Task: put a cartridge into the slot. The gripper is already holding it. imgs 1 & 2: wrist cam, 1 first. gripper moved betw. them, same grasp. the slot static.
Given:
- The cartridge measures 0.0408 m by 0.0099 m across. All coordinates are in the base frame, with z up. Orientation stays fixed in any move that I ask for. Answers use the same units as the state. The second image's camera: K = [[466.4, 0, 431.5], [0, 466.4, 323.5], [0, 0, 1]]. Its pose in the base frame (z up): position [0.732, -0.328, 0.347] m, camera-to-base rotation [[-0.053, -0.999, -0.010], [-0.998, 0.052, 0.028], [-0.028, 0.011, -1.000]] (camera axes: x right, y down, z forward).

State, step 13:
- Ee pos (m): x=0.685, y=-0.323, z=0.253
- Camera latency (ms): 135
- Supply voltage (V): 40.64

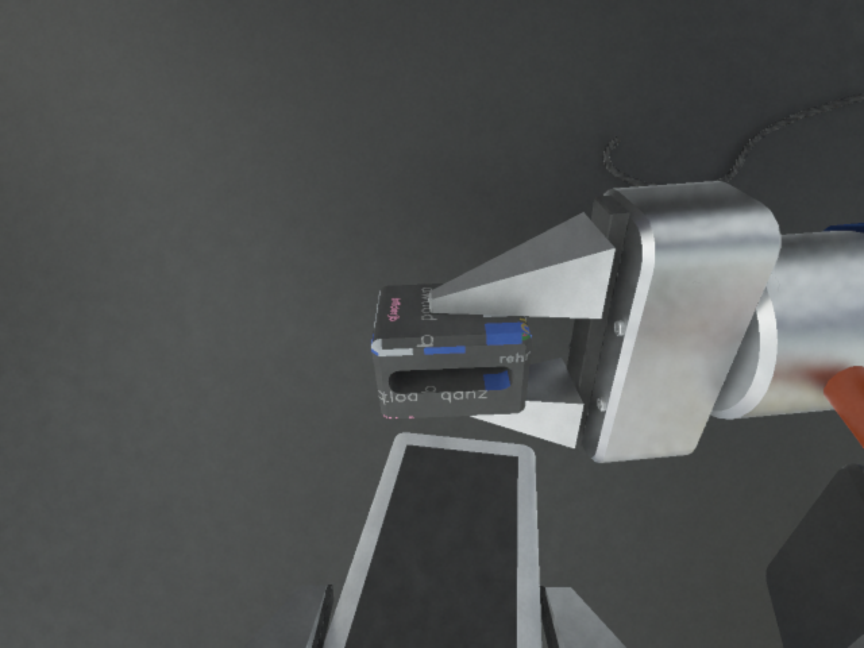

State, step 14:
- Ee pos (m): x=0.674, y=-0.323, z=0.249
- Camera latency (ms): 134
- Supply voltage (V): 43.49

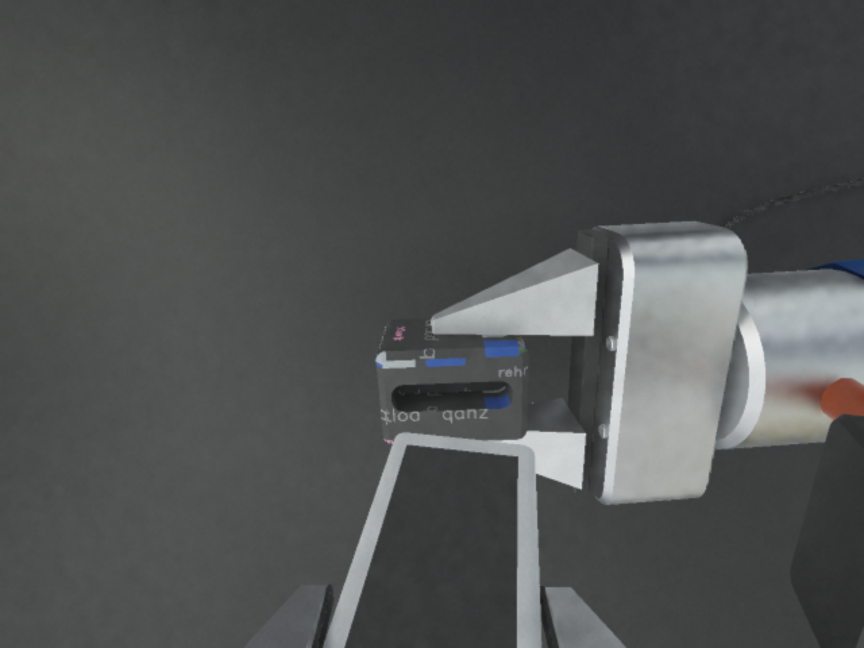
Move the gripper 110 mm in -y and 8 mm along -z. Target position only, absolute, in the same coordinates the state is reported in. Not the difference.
x=0.674, y=-0.433, z=0.241
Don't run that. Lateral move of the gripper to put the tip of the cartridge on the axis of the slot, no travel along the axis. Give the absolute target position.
x=0.677, y=-0.321, z=0.250
